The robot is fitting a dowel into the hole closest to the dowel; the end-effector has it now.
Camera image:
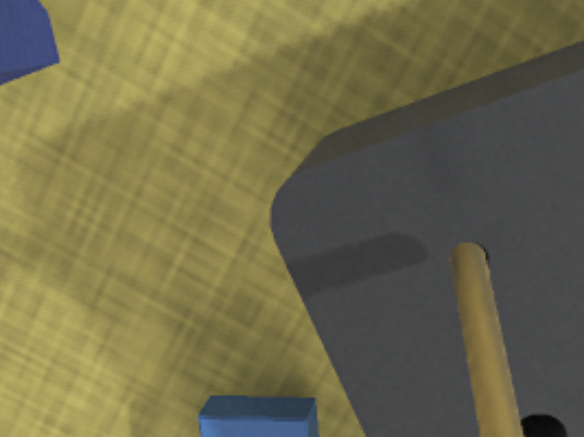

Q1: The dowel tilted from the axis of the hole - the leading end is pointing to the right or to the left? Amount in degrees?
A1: left, 12°
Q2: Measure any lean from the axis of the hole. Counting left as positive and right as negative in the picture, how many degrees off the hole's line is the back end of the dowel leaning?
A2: -12°
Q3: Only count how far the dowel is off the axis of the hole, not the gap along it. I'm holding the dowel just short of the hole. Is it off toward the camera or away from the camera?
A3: It's off toward the camera.
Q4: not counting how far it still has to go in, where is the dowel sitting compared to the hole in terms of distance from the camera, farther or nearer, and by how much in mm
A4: nearer, 2 mm
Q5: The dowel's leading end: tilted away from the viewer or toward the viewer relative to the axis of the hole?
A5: toward
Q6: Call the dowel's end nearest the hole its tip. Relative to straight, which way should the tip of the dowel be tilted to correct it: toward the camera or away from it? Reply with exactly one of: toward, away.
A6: away
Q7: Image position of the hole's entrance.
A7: (471, 259)
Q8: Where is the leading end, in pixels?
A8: (467, 256)
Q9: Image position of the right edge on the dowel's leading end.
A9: (484, 257)
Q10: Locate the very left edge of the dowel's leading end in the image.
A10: (449, 255)
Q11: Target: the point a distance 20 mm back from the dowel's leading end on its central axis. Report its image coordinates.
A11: (483, 342)
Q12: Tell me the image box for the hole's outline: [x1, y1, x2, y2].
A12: [453, 242, 489, 277]
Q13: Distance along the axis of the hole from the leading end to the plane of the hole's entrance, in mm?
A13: 6 mm
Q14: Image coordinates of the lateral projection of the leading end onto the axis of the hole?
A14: (469, 271)
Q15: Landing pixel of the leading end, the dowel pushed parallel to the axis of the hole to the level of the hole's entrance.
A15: (469, 244)
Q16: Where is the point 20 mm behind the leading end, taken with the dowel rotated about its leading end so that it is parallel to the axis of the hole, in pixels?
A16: (459, 300)
